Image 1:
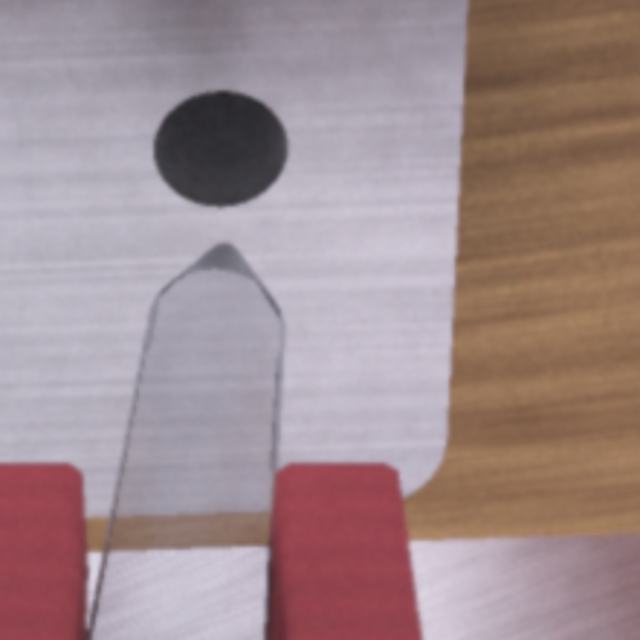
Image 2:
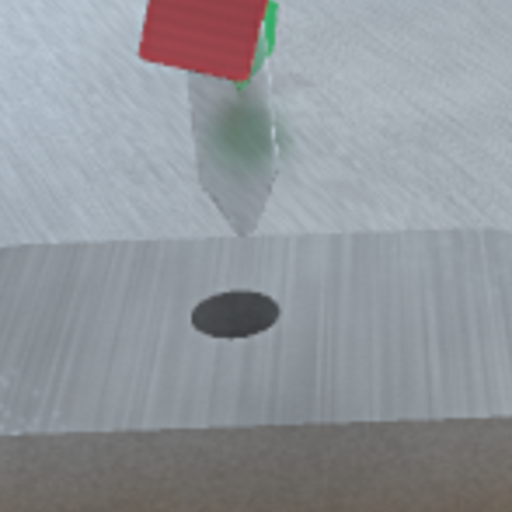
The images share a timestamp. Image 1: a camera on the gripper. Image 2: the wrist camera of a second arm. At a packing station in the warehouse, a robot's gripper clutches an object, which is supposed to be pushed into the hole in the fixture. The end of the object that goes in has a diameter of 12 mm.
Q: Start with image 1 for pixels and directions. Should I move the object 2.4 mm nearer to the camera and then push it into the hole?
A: Not yet. Swing the object's rear end 6° to the right, pivoting on its leading end. Then make that move, and push it straight in.
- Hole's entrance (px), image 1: x=220, y=150
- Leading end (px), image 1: x=224, y=256
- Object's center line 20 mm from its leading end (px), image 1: x=207, y=399
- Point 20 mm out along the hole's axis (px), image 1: x=229, y=267
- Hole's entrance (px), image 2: x=235, y=314
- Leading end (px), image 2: x=244, y=230
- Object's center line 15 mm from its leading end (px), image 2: x=235, y=147
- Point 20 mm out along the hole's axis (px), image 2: x=226, y=200
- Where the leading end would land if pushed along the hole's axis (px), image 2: x=251, y=314
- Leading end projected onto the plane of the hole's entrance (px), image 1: x=218, y=170
